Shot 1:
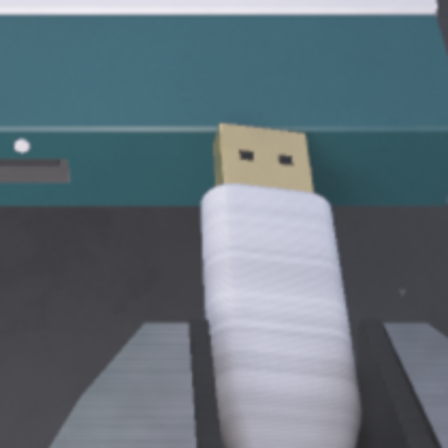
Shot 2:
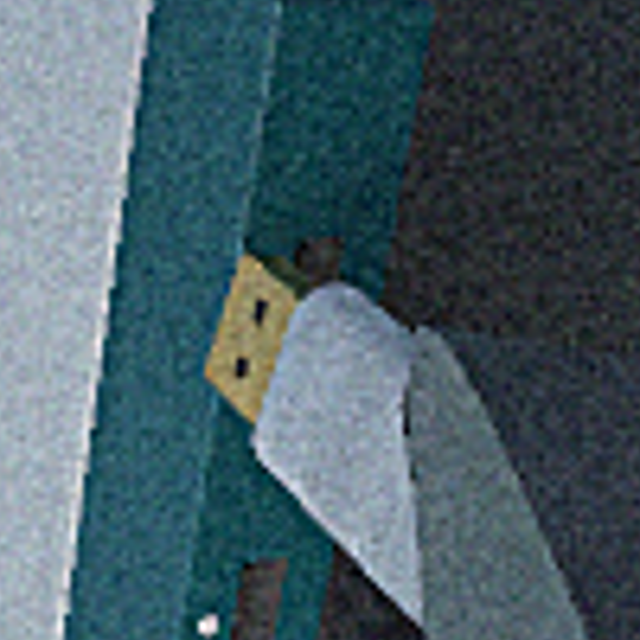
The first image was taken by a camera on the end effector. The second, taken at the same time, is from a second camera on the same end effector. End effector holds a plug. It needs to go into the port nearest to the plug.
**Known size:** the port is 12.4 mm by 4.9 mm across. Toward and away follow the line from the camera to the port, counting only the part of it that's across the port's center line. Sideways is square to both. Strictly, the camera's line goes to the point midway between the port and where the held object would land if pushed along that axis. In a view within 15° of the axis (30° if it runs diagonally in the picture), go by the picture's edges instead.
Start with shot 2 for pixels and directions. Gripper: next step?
Roll the plug 10° anticlockwise, as seen from its back end. Move the plug 5 mm toward the top of the picture and 5 mm further from the camera. Then guide it straight in.
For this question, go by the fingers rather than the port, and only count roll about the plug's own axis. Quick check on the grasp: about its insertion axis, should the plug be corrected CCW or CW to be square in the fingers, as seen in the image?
CCW
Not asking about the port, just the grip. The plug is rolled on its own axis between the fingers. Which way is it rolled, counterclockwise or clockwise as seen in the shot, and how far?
Clockwise, 10°
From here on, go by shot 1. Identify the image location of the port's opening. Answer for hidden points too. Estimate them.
[259, 170]
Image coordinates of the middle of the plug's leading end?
[259, 138]
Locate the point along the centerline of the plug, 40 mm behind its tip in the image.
[284, 396]
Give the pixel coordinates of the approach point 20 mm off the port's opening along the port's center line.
[270, 283]
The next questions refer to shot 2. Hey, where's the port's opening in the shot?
[310, 301]
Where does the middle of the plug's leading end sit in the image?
[243, 315]
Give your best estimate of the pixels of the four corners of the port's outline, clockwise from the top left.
[297, 239], [344, 237], [322, 361], [276, 364]
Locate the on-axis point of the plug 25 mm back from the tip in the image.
[387, 447]
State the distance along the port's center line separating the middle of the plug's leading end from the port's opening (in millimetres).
1 mm
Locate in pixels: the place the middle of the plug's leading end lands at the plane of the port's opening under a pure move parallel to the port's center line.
[238, 311]
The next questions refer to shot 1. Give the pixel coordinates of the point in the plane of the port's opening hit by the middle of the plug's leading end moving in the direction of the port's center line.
[258, 134]
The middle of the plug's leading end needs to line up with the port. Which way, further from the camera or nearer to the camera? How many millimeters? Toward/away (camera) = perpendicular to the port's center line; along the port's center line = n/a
Further, 7 mm
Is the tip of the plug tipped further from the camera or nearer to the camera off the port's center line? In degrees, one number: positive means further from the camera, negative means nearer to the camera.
-1
